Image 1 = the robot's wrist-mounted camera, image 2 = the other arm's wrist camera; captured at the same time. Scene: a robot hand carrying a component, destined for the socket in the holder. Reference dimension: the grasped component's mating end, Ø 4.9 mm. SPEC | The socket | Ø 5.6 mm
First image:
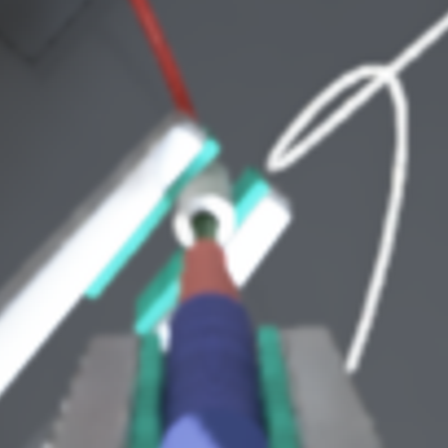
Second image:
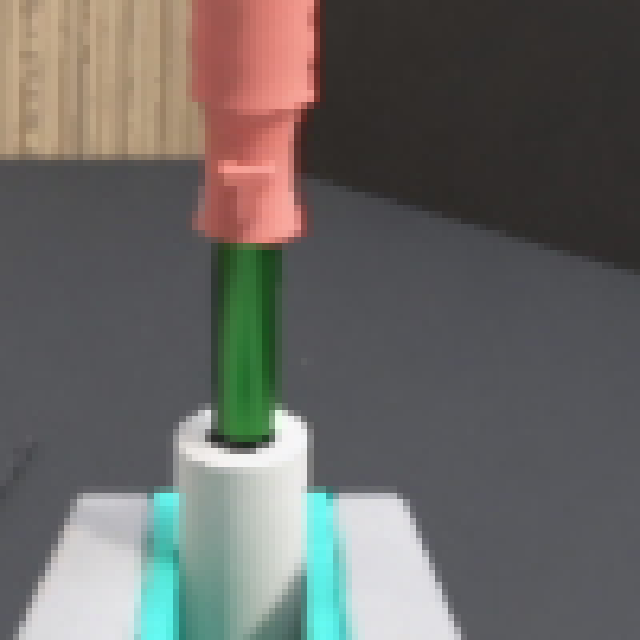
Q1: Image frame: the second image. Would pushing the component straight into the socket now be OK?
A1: Yes. It's lined up and straight, so guide it straight in.

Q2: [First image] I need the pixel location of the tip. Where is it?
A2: (205, 226)

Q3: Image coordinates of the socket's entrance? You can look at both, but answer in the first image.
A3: (204, 223)

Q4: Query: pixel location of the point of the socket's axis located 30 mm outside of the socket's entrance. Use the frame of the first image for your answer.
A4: (206, 292)

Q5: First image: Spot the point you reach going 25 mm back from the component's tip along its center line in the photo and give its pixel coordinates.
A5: (207, 283)

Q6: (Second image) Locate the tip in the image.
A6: (243, 424)

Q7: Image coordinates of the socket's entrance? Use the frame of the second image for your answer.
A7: (242, 435)

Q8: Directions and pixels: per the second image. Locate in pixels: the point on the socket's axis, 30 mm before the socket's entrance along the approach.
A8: (247, 49)

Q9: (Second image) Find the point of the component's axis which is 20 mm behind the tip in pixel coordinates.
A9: (248, 173)

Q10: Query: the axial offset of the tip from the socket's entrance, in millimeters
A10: 1.0

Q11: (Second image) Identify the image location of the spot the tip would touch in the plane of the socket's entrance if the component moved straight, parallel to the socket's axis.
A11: (243, 436)

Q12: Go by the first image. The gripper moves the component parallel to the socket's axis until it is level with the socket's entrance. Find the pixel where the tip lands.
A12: (205, 224)
